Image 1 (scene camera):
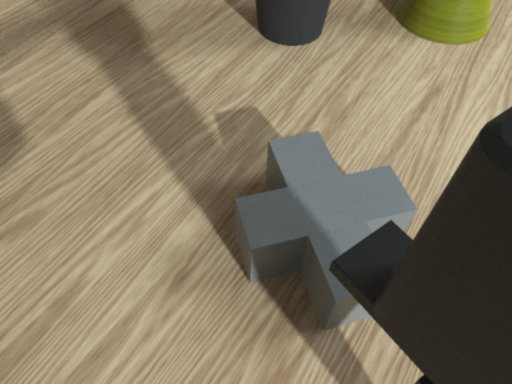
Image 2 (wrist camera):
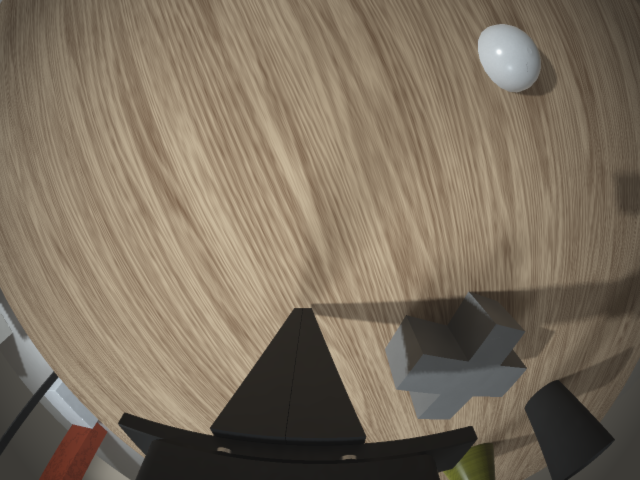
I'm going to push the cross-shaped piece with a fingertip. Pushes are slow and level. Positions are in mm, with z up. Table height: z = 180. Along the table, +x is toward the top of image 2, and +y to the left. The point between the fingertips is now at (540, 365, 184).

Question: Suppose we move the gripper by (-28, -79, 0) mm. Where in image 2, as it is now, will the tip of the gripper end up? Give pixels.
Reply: (430, 344)

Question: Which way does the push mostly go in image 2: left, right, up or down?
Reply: right

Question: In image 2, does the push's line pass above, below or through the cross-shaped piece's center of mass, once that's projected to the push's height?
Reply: Through it

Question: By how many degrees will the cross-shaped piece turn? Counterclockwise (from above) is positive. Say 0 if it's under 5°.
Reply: 0

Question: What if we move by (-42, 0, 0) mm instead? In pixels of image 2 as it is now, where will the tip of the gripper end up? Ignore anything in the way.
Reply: (305, 365)

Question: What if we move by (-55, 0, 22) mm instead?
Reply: (304, 405)
